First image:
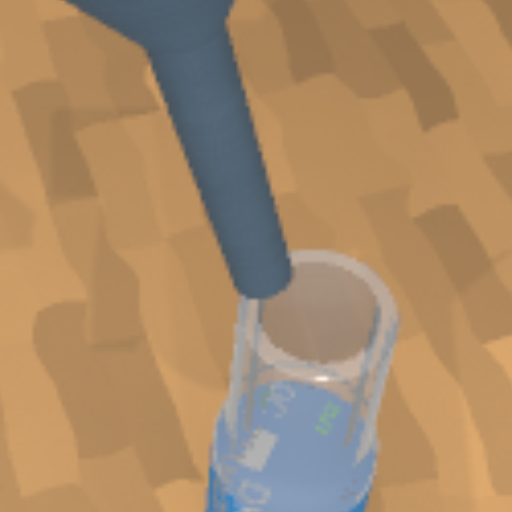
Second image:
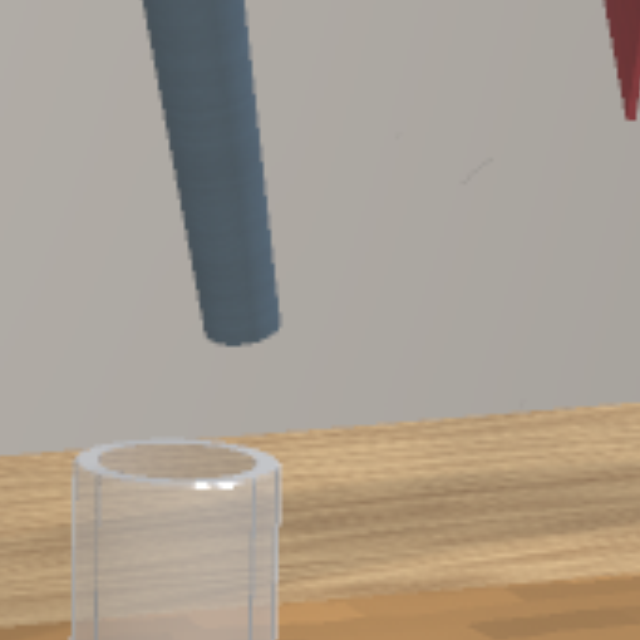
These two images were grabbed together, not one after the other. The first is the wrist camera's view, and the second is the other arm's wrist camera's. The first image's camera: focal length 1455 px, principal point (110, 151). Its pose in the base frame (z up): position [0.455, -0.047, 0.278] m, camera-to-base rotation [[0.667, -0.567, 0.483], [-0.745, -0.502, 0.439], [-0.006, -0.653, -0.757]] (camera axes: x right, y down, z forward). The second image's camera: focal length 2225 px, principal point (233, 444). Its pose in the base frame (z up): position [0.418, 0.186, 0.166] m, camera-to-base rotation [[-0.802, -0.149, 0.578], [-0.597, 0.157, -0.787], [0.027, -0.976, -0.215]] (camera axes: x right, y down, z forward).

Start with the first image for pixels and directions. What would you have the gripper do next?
Tilt the gripped funnel's back end 18° right and 8° toward the camera, pivoting on its lower end. Shift the gripped funnel 0.0077 m right and 0.0072 m away from the camera. Then slide it straight in.
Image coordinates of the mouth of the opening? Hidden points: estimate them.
(318, 311)
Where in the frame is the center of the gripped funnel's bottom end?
(263, 277)
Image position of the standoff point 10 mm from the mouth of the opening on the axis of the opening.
(326, 267)
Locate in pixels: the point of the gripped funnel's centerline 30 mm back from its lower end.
(202, 89)
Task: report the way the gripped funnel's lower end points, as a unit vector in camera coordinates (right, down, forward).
[0.29, 0.75, 0.59]
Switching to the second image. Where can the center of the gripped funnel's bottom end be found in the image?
(242, 327)
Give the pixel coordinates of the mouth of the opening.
(177, 460)
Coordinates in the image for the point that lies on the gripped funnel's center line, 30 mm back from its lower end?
(199, 38)
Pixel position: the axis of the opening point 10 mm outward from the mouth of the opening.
(179, 365)
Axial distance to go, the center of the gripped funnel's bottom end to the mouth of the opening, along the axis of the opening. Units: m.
0.0156 m
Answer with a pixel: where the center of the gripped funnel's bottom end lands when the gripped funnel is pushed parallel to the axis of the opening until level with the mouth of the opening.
(238, 481)
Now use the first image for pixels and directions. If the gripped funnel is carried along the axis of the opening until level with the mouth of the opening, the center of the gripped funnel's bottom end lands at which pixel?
(254, 346)
